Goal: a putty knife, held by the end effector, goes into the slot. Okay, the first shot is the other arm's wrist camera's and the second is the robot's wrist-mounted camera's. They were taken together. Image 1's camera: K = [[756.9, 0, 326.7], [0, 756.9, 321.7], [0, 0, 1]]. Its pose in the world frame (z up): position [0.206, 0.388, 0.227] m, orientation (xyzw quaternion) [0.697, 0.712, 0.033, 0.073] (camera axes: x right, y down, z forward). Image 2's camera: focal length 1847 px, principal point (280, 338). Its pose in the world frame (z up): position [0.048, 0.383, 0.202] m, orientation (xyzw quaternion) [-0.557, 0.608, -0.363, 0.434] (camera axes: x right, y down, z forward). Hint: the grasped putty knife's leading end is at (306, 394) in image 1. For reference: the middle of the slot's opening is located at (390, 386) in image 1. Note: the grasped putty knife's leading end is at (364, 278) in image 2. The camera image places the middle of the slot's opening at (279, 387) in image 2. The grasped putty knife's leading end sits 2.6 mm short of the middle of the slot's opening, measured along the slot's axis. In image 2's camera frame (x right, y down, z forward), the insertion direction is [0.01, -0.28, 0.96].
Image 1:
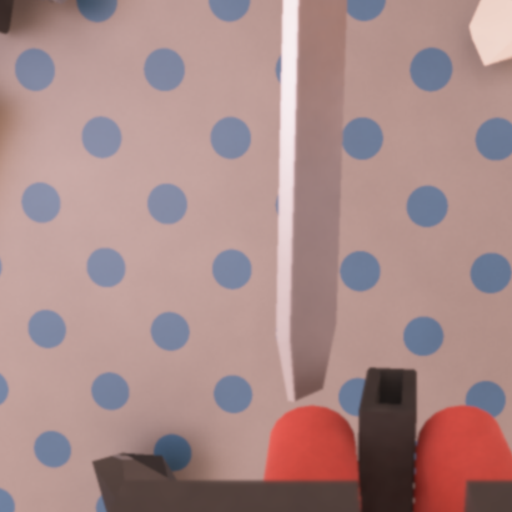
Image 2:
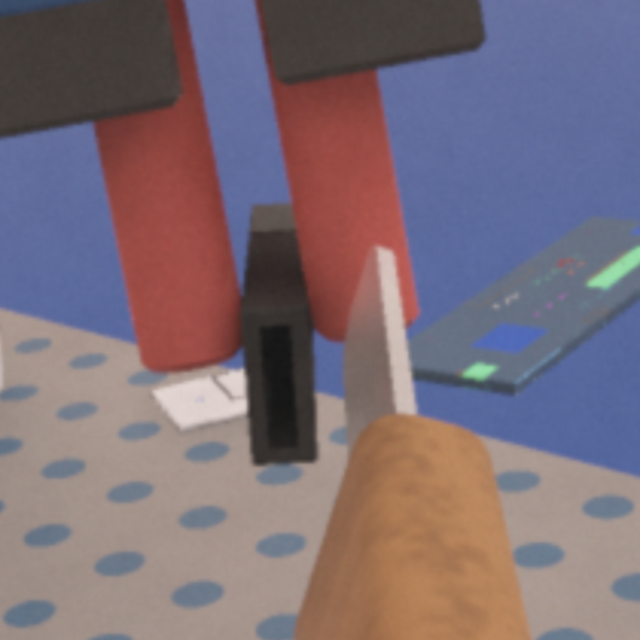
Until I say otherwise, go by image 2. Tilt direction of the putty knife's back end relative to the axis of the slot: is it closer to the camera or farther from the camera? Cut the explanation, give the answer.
farther

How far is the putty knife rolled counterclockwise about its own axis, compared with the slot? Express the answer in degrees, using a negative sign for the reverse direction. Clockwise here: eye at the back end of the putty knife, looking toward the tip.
-19.6

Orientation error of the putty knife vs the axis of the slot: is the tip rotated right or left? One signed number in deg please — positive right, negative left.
0.4

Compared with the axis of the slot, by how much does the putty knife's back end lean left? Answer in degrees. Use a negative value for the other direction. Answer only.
0.4

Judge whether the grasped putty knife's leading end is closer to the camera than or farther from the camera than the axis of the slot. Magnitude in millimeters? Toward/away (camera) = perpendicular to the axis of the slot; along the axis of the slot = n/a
12.2 mm closer

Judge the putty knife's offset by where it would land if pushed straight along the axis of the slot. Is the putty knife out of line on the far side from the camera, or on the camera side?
On the camera side, 12.2 mm.
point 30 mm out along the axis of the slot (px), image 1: (397, 159)
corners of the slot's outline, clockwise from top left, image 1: (380, 370), (403, 371), (401, 404), (375, 403)
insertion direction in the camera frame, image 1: [-0.01, 0.97, 0.24]
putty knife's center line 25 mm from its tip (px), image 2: (373, 371)
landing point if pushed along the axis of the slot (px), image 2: (364, 272)
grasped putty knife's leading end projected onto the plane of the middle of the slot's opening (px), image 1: (306, 414)
